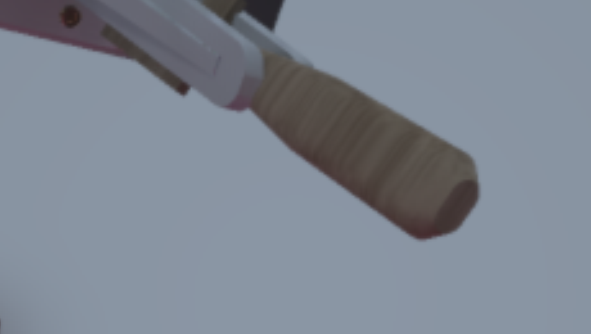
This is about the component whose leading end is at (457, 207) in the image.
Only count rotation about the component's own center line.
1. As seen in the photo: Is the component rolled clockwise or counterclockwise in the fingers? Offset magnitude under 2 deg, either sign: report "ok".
clockwise
